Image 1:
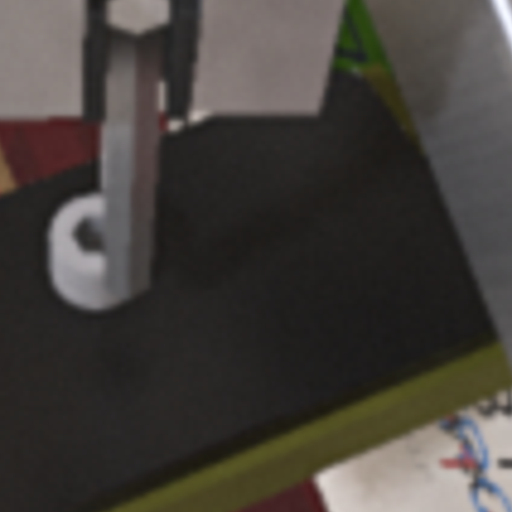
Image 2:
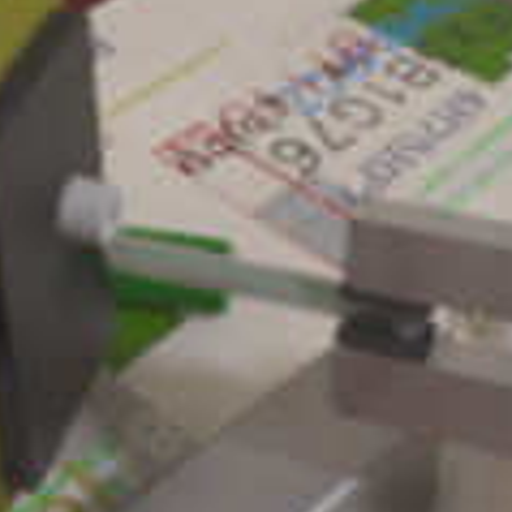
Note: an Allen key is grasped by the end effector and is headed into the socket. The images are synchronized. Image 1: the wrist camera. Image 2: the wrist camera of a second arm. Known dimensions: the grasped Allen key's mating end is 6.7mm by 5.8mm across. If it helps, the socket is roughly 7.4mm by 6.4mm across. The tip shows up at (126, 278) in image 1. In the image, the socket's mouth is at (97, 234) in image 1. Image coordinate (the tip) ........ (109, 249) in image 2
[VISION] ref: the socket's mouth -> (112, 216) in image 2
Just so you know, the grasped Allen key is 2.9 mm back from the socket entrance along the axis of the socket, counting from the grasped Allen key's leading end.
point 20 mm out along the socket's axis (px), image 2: (208, 235)
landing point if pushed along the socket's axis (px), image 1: (125, 290)

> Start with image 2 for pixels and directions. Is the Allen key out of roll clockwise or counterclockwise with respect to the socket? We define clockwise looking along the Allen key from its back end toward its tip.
clockwise

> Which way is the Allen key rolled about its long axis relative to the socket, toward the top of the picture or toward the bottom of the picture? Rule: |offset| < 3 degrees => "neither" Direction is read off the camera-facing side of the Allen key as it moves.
up
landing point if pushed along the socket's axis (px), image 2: (95, 246)

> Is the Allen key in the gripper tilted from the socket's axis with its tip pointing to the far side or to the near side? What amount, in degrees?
3 degrees to the far side

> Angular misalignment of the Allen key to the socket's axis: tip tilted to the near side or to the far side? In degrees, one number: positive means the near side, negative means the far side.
-3
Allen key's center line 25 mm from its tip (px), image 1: (129, 175)
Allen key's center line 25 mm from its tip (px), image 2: (231, 275)
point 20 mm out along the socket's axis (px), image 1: (100, 145)
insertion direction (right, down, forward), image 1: [0.02, 0.56, 0.83]

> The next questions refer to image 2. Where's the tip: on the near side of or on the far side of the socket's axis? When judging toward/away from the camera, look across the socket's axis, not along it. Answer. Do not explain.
near side

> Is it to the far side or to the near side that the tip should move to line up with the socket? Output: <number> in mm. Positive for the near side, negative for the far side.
-7.1

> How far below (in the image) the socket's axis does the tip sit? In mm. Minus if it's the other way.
6.3

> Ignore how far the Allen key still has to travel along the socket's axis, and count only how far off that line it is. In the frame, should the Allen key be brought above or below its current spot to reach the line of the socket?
Above

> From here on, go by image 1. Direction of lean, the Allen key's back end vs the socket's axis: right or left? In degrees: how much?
1 degree left

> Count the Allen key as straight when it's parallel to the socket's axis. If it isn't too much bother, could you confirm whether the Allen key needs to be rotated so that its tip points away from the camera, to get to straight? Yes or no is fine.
No

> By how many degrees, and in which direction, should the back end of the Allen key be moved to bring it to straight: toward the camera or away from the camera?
3°, away from the camera
